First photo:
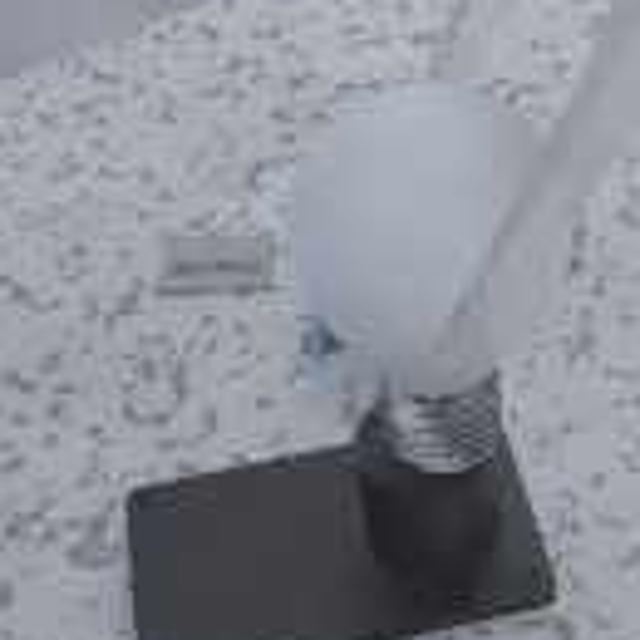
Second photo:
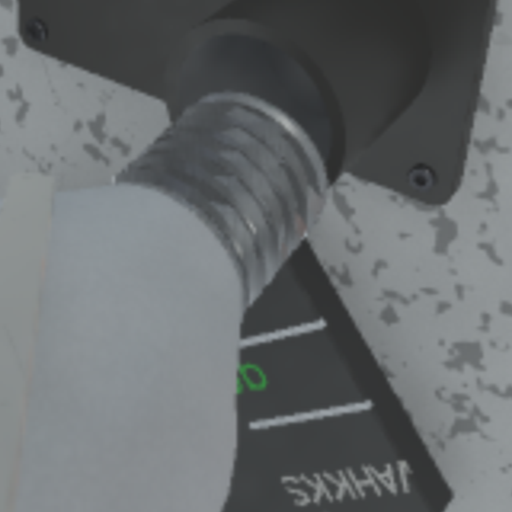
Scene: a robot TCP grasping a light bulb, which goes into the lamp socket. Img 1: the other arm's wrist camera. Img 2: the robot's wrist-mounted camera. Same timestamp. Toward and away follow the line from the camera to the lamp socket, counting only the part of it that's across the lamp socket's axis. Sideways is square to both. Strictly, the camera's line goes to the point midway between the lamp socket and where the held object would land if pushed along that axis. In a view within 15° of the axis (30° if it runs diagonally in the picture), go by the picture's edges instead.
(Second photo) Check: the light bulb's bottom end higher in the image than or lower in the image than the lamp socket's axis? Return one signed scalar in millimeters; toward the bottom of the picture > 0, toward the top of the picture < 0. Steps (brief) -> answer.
Leading end at [254, 162], lamp socket at [251, 116]
Gap along the axis ≈ 5.3 mm
Pushed straight in, it lands at [272, 146]
Its miss has a component of 36.7 px toward the bottom of the picture
Scale that way ≈ 6.66 px/mm
Offset = 36.7 / 6.66 = 5.5 mm
Final answer: 5.5
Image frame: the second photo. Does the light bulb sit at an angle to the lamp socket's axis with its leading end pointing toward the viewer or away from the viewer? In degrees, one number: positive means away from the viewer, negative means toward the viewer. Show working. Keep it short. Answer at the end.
Leading end at [254, 162]
50 mm back along its center line: [49, 383]
If it were straight, that would be at [42, 356]
The difference has a component of 14.1 px away from the viewer
At about 4.85 px/mm, that's 14.1 / 4.85 = 2.9 mm
Its back end leans asin(2.9 / 50) = 3° that way, so its leading end points toward the viewer
Final answer: -3
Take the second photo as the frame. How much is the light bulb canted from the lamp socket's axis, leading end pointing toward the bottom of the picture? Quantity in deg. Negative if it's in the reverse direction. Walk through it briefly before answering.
Leading end at [254, 162]
50 mm back along its center line: [49, 383]
If it were straight, that would be at [42, 356]
The difference has a component of 24.8 px toward the bottom of the picture
At about 8.36 px/mm, that's 24.8 / 8.36 = 3.0 mm
Its back end leans asin(3.0 / 50) = 3° that way, so its leading end points toward the top of the picture
Final answer: -3
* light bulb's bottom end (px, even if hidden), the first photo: [443, 428]
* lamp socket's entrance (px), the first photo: [423, 437]
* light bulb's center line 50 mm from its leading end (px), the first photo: [432, 260]
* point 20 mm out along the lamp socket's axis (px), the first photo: [415, 371]
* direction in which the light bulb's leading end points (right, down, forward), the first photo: [0.01, 0.66, 0.76]
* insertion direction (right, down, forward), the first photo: [0.04, 0.71, 0.70]
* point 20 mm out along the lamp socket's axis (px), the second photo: [178, 178]
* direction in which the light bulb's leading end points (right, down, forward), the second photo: [0.51, -0.49, 0.70]
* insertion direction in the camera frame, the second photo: [0.52, -0.42, 0.74]
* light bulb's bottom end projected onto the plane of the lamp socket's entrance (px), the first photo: [445, 445]
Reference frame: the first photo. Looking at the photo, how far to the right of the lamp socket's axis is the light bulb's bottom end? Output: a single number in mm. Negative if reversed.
4.4
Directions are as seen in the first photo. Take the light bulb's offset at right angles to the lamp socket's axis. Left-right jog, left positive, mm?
4.4 mm
